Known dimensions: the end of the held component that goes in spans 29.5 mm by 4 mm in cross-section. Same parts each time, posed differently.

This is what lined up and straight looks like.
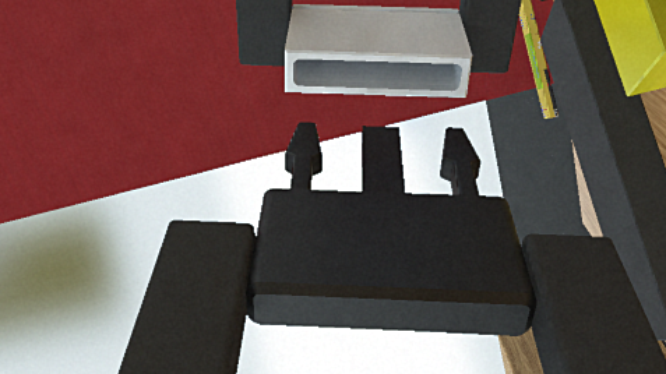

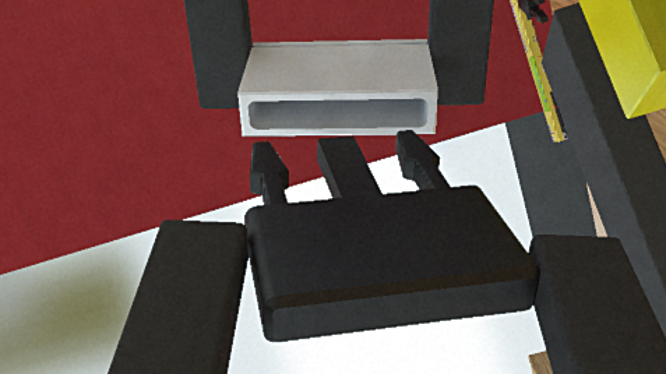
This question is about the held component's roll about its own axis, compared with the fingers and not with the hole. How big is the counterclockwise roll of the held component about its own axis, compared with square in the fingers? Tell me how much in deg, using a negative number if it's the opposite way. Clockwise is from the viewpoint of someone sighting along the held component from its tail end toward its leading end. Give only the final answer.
0.2
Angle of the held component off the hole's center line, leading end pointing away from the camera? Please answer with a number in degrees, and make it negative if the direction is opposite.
1.8
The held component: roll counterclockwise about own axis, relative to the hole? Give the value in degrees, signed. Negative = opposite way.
-3.2
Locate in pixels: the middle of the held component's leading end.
[334, 146]
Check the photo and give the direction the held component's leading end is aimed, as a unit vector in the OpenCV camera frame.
[-0.19, -0.50, 0.84]

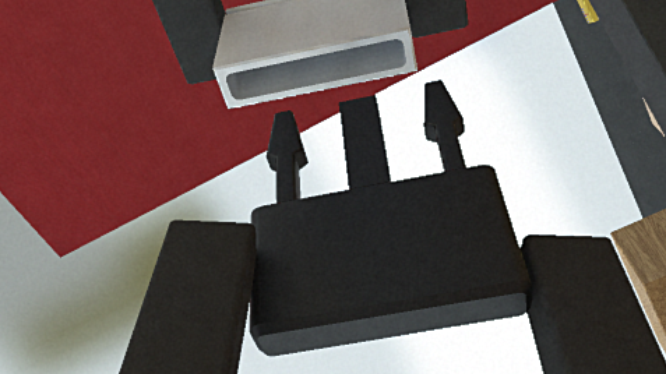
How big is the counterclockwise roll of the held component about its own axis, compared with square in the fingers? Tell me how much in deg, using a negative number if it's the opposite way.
12.9
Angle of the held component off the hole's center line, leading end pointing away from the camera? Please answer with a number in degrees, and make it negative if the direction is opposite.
-7.2
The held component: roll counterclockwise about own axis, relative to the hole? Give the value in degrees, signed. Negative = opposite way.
-0.8
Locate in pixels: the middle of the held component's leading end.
[359, 106]
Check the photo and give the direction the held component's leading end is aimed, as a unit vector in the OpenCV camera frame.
[-0.05, -0.71, 0.70]

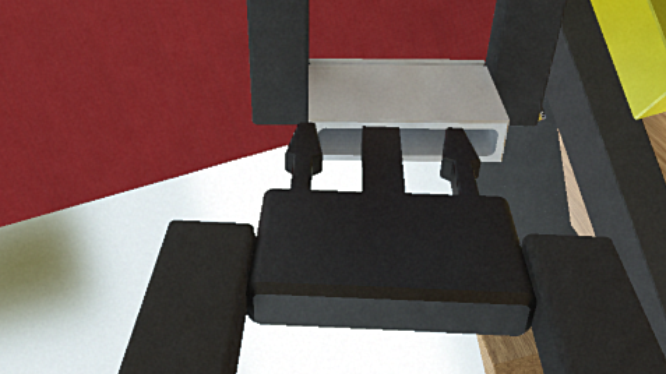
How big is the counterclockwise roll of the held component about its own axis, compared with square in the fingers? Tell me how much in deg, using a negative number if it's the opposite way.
0.0
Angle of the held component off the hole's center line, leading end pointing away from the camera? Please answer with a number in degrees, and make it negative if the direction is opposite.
1.9
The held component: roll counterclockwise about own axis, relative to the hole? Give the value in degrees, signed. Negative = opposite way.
0.0
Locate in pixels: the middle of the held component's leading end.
[379, 135]
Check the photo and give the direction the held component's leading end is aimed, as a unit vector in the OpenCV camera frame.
[0.05, -0.56, 0.83]

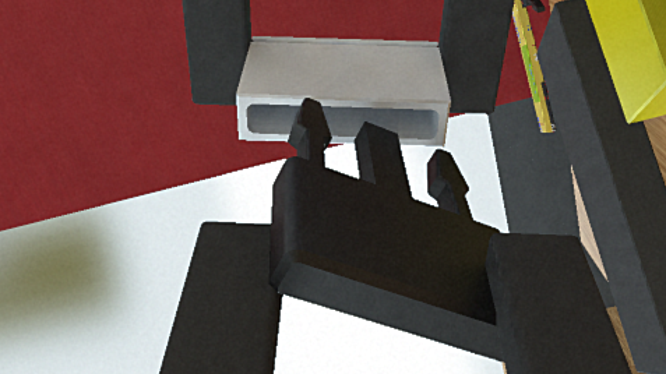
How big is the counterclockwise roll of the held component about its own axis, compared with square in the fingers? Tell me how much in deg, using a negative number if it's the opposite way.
-23.9
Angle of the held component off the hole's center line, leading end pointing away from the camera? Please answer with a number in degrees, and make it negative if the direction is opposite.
-0.3
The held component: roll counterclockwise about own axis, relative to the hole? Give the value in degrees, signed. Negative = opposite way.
-23.9
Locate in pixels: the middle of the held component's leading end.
[375, 135]
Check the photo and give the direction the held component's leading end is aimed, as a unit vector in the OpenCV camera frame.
[-0.03, -0.56, 0.82]

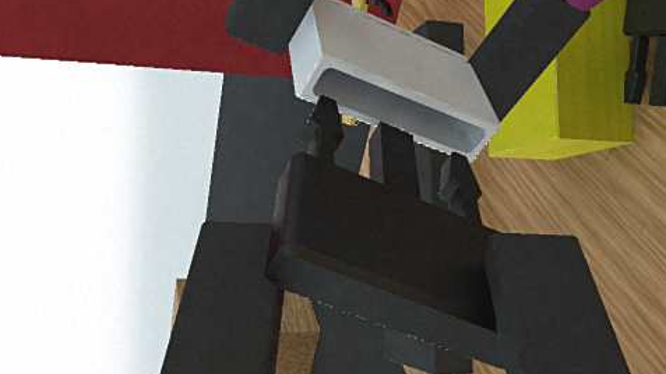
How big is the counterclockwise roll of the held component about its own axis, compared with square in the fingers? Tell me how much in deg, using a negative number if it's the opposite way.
-23.9
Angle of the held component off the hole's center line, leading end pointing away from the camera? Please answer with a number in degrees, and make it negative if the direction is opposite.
7.7
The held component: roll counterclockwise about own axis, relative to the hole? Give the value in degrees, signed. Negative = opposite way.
2.9
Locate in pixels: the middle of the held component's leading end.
[390, 135]
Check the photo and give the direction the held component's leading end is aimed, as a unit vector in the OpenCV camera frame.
[0.05, -0.56, 0.83]

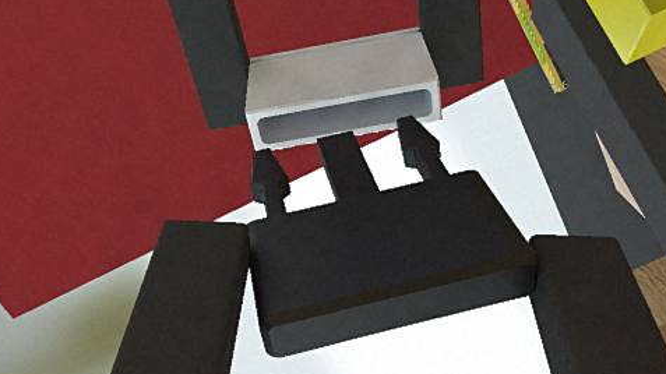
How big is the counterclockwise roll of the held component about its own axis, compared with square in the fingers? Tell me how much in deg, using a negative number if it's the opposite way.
9.9
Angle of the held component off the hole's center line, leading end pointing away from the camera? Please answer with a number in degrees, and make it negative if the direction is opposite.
0.6
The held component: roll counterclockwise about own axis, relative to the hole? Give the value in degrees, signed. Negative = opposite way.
-1.7
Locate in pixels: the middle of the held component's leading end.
[335, 143]
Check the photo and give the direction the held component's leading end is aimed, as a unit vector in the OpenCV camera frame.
[-0.18, -0.52, 0.84]

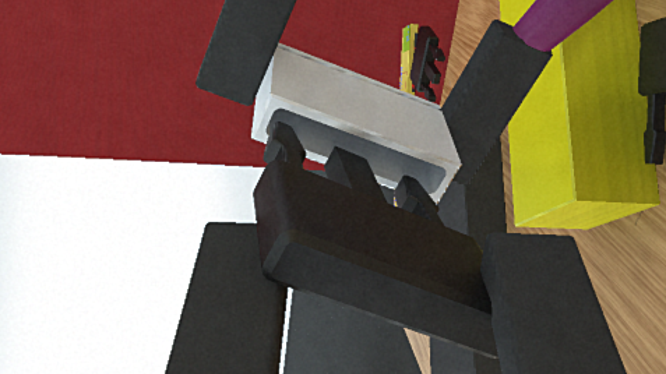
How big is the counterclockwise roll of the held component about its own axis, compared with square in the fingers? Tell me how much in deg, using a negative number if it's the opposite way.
-25.7
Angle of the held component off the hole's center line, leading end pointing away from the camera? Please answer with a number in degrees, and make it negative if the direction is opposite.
5.2
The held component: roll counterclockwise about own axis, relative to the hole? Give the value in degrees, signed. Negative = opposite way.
-4.4
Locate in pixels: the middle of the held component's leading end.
[344, 161]
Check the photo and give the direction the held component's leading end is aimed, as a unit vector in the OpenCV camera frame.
[-0.13, -0.42, 0.90]
